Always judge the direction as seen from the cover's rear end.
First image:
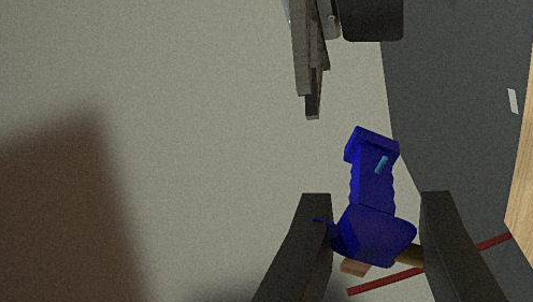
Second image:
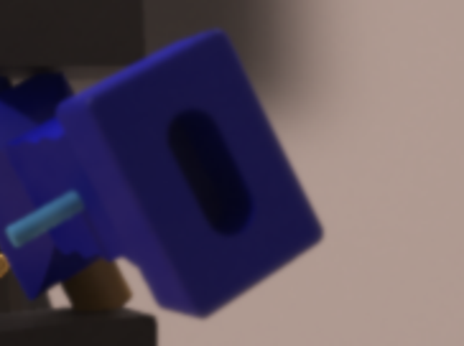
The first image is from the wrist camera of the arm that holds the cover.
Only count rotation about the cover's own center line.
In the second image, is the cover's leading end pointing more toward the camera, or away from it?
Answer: Toward
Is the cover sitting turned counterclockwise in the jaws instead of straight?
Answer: No
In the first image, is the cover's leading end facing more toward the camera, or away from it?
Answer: Away
